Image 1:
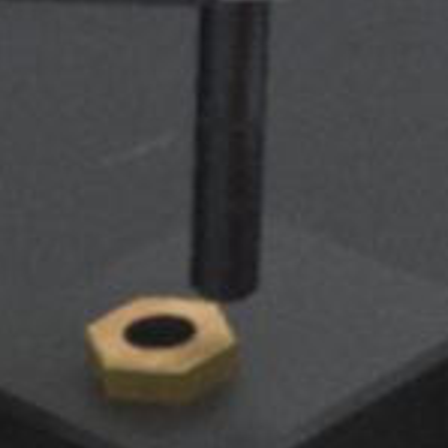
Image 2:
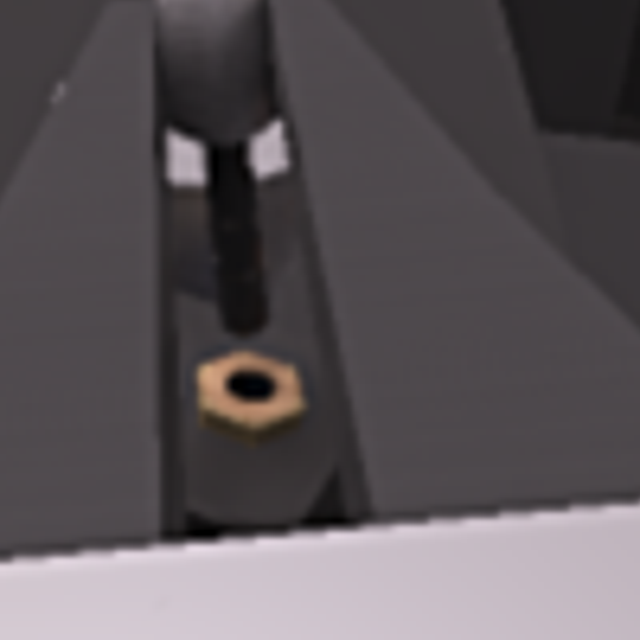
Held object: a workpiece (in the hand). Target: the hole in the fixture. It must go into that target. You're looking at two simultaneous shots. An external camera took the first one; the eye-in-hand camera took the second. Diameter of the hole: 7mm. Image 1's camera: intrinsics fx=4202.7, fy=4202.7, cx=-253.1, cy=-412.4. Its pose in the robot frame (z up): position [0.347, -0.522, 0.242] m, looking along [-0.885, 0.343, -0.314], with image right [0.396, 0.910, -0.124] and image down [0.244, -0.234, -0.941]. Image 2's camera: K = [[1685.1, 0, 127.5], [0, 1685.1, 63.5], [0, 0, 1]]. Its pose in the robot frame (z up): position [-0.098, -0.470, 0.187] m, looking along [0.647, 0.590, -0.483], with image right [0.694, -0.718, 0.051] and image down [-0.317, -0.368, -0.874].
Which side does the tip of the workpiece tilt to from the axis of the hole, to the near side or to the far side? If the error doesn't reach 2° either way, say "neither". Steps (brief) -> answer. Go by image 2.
If it were straight, the workpiece would be seen about 53° from end-on
It's seen about 56° from end-on
Its upper end leans 56 - 53 = 3° to the far side, so its tip points to the near side
Answer: near side
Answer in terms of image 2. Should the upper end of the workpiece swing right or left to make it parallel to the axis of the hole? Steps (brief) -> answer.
Tip at (245, 328)
30 mm back along its center line: (223, 118)
If it were straight, that would be at (266, 126)
The difference has a component of 44.6 px left
At about 8.39 px/mm, that's 44.6 / 8.39 = 5.3 mm
Its upper end leans asin(5.3 / 30) = 10° that way, so its tip points right
Answer: right
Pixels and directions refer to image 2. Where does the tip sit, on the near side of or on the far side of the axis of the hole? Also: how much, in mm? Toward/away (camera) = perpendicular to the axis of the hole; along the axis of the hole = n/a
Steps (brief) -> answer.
Image 2: tip at (245, 328), hole at (250, 386)
Image 1: tip at (223, 294), hole at (159, 332)
Let g be the gap along the axis, d the offset away from image 2's camera, and s the offset to the right in image 2
s ≈ -1.4 mm
In image 2 it looks 7.1 mm out along the axis: 0.77 g + 0.63 d = 7.1
In image 1 it looks 2.9 mm out along the axis: 0.88 g - 0.22 d - 0.43 s = 2.9
Solving: g = 4.2 mm, d = 6.2 mm
Answer: far side, 6.2 mm
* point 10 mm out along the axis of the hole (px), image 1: (149, 235)
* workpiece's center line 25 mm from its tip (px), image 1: (233, 31)
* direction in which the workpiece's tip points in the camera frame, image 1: [-0.01, 0.98, 0.19]
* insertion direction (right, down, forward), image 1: [0.12, 0.94, 0.31]
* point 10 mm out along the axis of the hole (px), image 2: (257, 322)
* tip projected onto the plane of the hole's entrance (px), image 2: (242, 353)
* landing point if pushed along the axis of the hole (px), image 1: (227, 334)
